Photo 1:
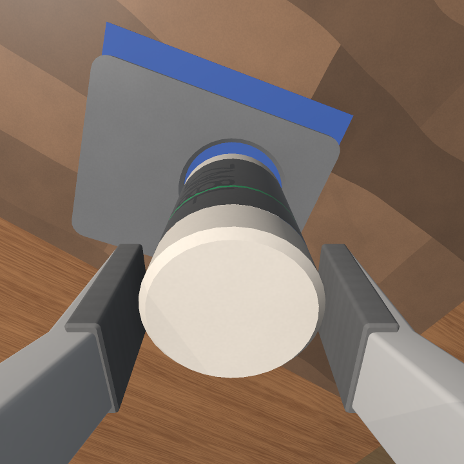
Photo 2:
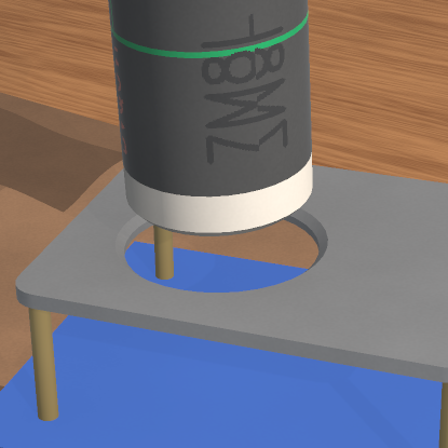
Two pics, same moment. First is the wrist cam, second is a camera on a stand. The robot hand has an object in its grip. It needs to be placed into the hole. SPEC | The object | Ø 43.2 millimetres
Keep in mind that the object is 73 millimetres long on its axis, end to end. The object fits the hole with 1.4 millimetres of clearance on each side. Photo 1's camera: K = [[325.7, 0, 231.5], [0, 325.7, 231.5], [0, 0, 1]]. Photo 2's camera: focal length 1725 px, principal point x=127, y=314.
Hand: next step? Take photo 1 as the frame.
It's lined up and straight, so guide it straight in.

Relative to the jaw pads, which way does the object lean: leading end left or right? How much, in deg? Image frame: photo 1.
0.0 deg

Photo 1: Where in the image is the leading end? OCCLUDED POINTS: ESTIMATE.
x=232, y=203

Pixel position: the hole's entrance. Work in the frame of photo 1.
x=232, y=193

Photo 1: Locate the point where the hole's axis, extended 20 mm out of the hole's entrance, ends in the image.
x=230, y=210

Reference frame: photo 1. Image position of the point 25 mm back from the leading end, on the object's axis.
x=232, y=227

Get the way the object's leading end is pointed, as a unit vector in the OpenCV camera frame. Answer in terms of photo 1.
[0.00, -0.43, 0.90]

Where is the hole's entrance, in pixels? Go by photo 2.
x=221, y=240

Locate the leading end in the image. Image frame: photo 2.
x=219, y=195

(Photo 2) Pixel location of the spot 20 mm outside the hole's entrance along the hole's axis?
x=219, y=163

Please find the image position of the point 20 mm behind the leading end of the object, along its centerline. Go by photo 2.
x=214, y=117

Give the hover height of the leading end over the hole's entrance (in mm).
12

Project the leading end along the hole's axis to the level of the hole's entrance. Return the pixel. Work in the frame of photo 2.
x=220, y=240

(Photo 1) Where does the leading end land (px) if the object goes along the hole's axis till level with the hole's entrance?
x=232, y=193
